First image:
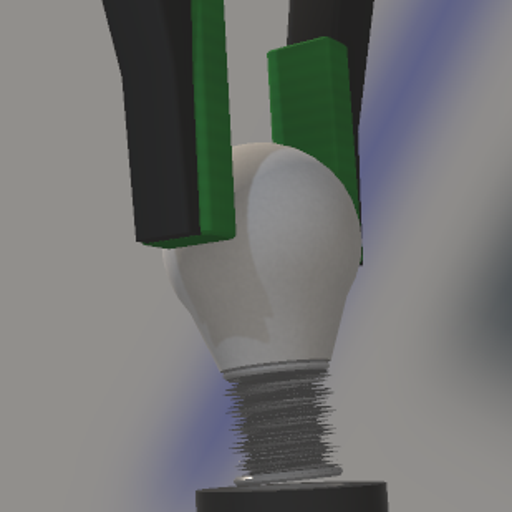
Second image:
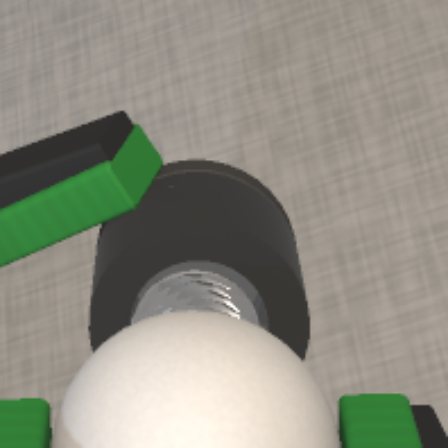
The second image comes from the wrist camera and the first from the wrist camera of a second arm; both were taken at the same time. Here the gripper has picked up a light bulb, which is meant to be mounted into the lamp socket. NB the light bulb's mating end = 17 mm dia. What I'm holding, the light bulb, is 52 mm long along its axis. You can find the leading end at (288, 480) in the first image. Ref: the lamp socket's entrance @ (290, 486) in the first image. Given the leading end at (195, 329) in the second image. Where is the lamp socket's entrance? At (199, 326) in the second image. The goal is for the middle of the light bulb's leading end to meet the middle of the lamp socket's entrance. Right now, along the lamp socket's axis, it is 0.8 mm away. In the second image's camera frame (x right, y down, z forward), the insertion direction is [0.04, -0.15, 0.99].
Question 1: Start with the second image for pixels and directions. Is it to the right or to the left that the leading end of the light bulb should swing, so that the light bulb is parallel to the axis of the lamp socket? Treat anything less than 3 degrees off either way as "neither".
neither
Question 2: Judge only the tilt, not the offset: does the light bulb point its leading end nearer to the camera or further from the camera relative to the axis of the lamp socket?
Further
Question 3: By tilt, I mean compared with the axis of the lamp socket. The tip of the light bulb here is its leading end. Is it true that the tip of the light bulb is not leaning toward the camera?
Yes
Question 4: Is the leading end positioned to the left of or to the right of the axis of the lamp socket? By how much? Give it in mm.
Left, 0.4 mm
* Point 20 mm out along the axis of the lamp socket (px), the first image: (282, 351)
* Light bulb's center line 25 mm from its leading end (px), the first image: (269, 314)
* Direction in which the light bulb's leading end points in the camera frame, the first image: [0.10, 0.97, -0.24]
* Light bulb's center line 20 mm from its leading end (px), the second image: (195, 396)
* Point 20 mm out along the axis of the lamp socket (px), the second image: (202, 401)
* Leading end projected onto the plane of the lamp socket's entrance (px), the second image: (195, 326)
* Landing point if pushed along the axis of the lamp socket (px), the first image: (289, 486)
